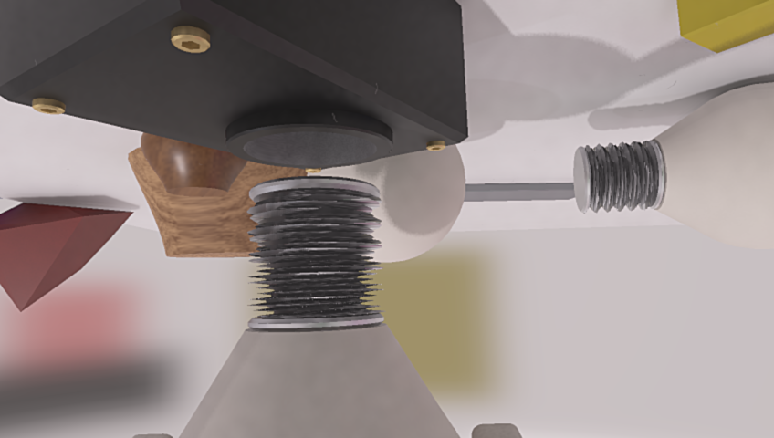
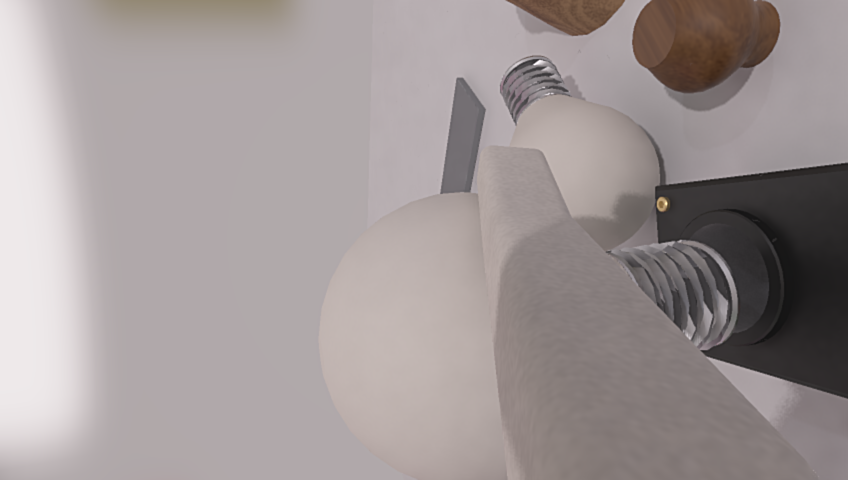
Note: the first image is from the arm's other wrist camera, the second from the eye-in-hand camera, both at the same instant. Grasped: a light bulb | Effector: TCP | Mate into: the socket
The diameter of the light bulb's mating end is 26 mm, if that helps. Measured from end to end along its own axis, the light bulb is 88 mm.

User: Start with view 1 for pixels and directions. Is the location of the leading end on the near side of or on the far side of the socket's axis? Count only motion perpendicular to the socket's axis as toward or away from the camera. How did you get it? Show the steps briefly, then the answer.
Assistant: View 1: leading end at [315, 190], socket at [311, 150]
View 2: leading end at [697, 293], socket at [720, 277]
Let g be the gap along the axis, d the offset away from view 1's camera, and s the offset to the right in view 1
s ≈ 0.7 mm
In view 1 it looks 7.6 mm out along the axis: 0.97 g + 0.25 d = 7.6
In view 2 it looks 2.8 mm across the axis (down is positive): -0.79 d + 0.61 s = 2.8
Solving: g = 8.6 mm, d = -3.0 mm
Final answer: near side
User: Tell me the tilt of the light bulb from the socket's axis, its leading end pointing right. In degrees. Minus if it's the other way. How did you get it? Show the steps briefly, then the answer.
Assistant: Leading end at [315, 190]
30 mm back along its center line: [317, 348]
If it were straight, that would be at [318, 347]
The difference has a component of 1.2 px left
At about 5.41 px/mm, that's 1.2 / 5.41 = 0.2 mm
Its tail end leans asin(0.2 / 30) = 0° that way
Final answer: 0
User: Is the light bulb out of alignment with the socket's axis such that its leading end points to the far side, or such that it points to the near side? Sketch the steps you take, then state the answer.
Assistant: Leading end at [315, 190]
30 mm back along its center line: [317, 348]
If it were straight, that would be at [318, 347]
The difference has a component of 1.0 px to the near side
At about 0.8 px/mm, that's 1.0 / 0.8 = 1.2 mm
Its tail end leans asin(1.2 / 30) = 2° that way, so its leading end points to the far side
Final answer: far side
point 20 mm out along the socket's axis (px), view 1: [313, 249]
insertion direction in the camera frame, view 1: [-0.03, -0.99, 0.11]
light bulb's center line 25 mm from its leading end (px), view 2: [606, 308]
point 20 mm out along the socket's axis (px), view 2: [650, 287]
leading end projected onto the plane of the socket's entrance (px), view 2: [727, 289]
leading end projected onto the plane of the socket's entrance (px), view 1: [315, 147]
